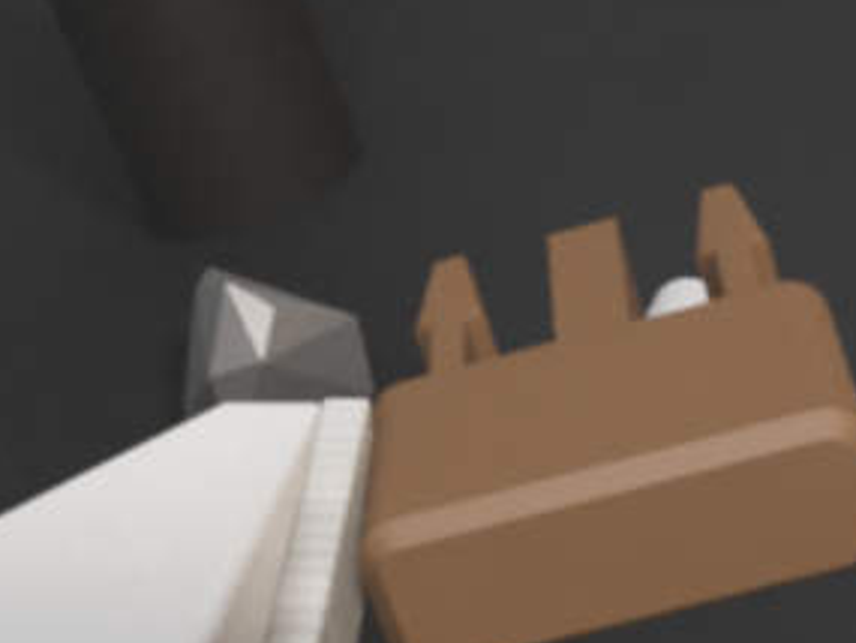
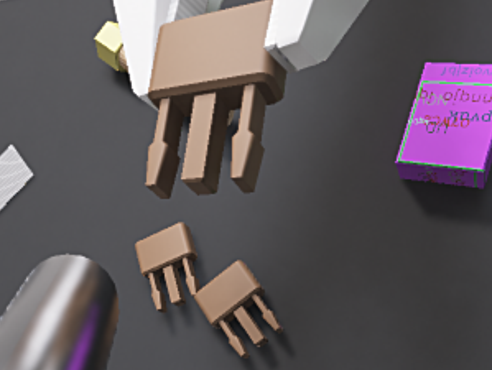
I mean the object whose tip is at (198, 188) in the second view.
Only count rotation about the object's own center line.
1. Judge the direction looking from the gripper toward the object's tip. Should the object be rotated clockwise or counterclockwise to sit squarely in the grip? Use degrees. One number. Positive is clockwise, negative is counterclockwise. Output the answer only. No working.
15.0

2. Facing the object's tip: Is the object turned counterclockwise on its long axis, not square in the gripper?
no

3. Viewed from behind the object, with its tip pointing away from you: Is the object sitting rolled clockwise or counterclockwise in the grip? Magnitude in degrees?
counterclockwise, 15.0 deg
